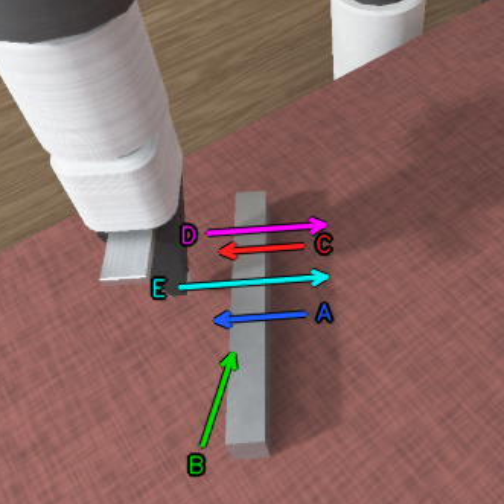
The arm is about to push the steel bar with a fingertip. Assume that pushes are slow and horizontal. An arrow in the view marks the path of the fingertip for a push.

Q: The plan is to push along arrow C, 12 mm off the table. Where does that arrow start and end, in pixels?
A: From (302, 245) to (221, 251)

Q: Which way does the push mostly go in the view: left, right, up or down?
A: left

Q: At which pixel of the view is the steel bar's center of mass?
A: (251, 310)

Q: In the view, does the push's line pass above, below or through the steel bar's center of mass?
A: Above it

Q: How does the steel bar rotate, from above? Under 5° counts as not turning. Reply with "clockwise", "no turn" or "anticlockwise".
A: anticlockwise
